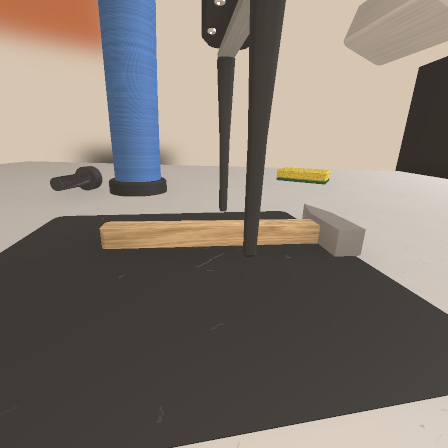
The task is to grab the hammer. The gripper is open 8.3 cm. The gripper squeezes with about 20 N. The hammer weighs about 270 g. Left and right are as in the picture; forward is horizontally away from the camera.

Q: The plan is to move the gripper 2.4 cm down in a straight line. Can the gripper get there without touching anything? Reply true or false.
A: false
